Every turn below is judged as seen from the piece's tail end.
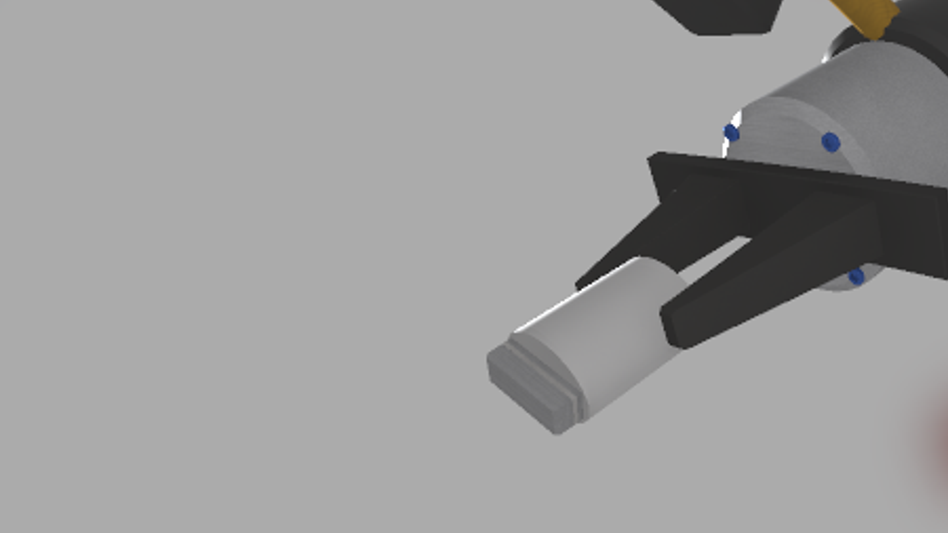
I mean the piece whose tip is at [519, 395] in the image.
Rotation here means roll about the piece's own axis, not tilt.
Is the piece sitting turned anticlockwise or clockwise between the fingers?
Anticlockwise

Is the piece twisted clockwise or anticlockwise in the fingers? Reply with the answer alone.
Anticlockwise
